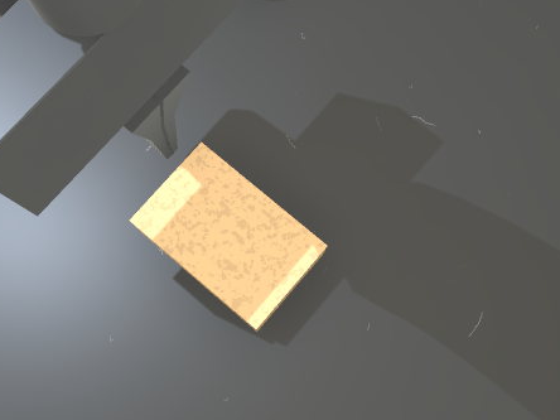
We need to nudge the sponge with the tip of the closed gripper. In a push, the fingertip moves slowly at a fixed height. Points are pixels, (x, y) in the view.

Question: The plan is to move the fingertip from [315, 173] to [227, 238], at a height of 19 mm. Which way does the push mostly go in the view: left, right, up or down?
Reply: left

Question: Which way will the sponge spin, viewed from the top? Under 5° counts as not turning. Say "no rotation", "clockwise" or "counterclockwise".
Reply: no rotation
